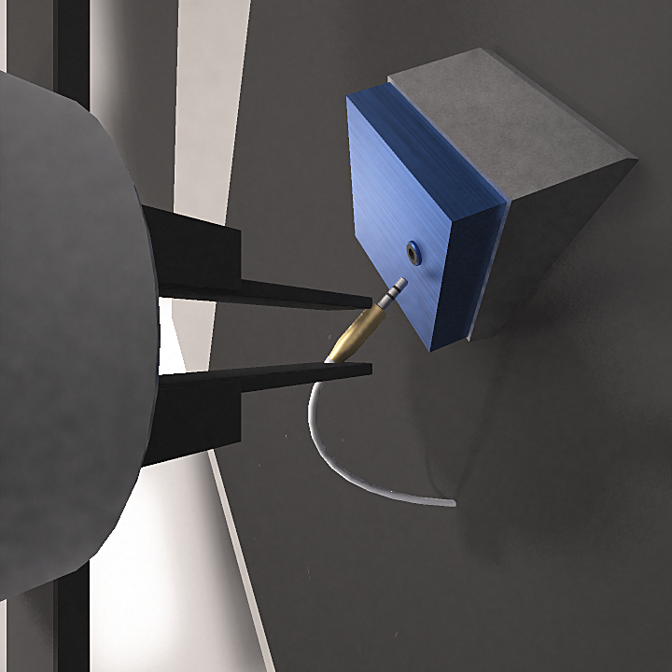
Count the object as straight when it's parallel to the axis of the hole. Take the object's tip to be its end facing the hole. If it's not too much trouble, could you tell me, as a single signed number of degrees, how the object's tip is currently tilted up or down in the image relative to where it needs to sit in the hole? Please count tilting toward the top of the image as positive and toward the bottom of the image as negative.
+28.0°

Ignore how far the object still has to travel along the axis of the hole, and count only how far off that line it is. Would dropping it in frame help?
No

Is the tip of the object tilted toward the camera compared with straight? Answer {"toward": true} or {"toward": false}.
{"toward": true}

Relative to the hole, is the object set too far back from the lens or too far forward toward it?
Too far back from the lens, 7.2 mm.
